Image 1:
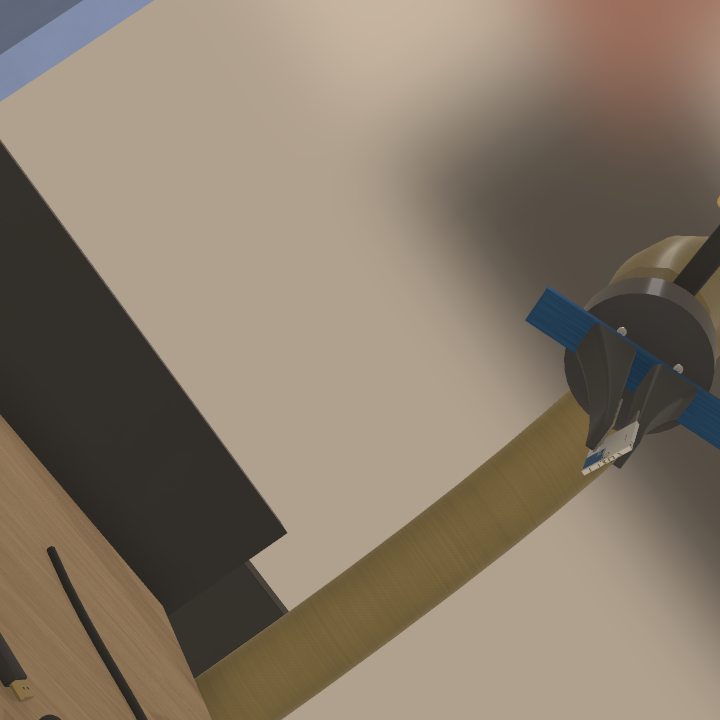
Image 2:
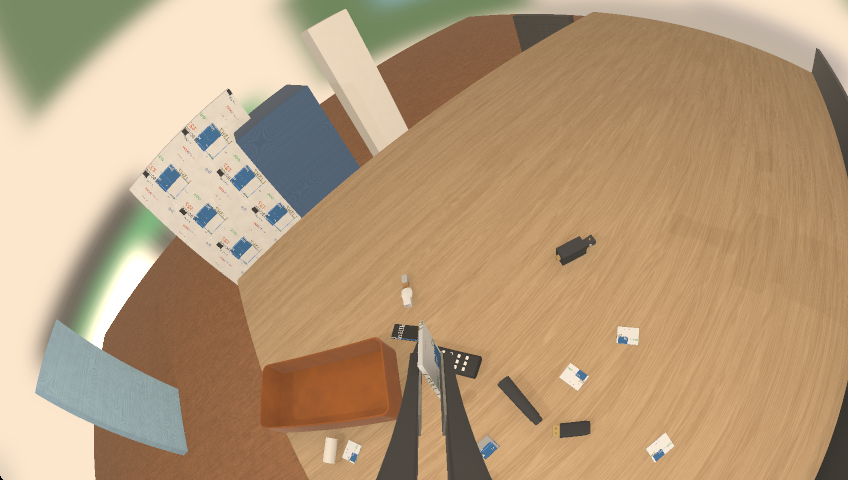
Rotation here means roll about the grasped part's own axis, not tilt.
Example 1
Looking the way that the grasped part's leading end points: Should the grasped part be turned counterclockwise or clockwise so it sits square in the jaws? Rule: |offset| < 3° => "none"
clockwise
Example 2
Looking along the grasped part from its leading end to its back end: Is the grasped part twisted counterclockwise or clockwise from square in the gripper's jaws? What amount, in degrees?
24° clockwise
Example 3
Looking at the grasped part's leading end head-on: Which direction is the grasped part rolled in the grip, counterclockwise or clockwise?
clockwise
